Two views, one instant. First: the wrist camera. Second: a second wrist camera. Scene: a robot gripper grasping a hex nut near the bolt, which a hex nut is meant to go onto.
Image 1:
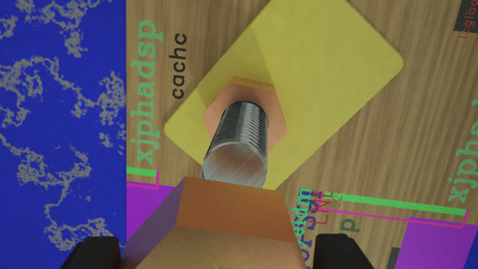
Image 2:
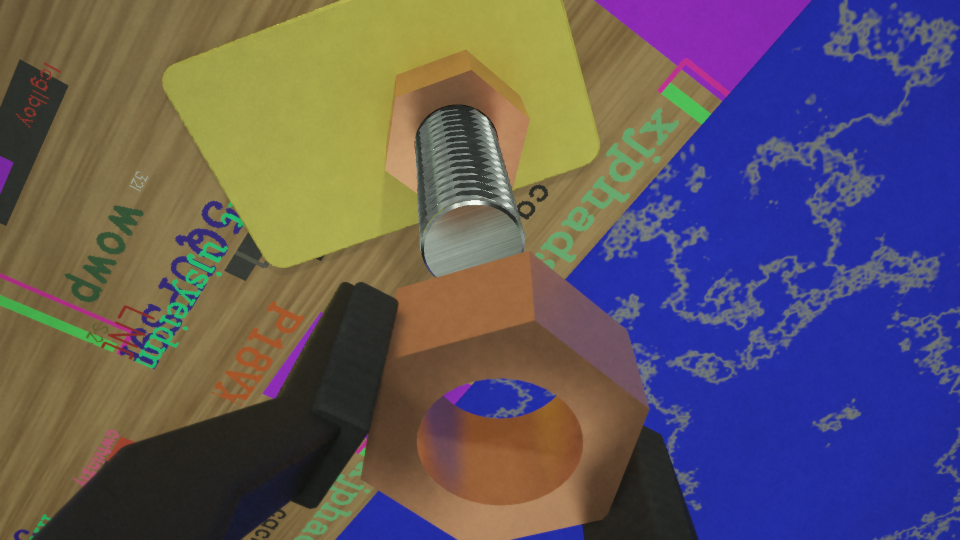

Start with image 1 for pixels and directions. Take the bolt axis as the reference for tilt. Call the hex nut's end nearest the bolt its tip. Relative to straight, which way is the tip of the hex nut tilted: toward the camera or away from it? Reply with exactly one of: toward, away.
away

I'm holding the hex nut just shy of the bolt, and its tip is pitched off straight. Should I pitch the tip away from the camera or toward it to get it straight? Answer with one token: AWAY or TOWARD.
TOWARD

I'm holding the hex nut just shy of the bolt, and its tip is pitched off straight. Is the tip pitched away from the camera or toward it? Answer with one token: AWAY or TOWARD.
AWAY

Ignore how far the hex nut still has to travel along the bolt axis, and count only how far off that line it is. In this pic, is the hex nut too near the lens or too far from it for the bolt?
Too far

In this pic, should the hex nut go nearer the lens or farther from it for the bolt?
Nearer

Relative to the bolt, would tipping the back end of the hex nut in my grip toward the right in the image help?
No

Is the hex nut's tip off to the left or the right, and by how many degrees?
The left, 7.2°
